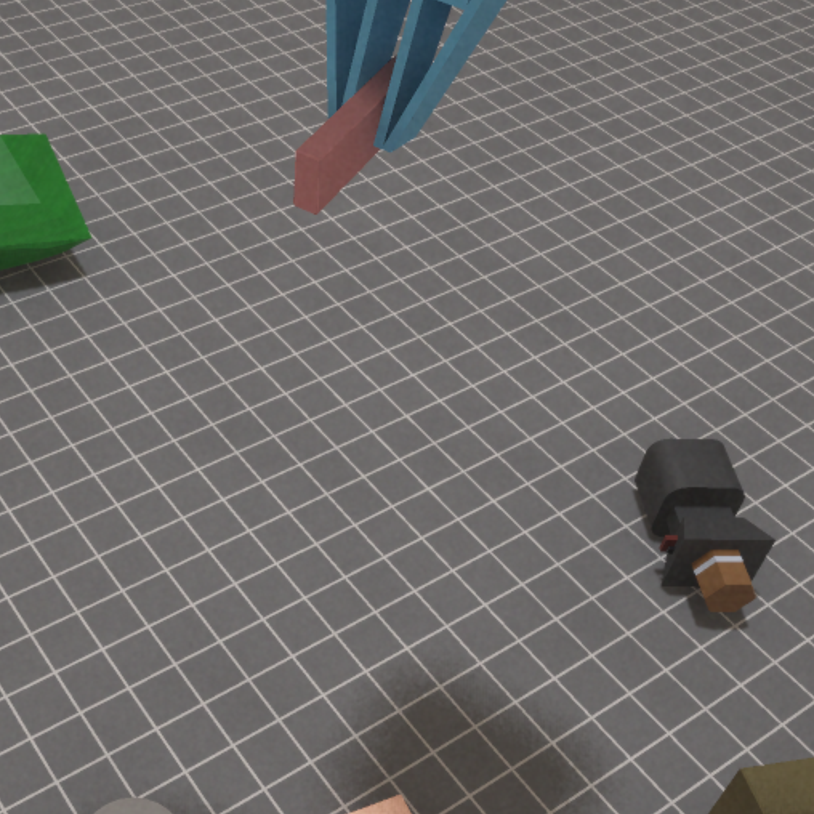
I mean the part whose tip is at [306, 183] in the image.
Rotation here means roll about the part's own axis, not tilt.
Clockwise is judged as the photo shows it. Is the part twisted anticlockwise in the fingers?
yes
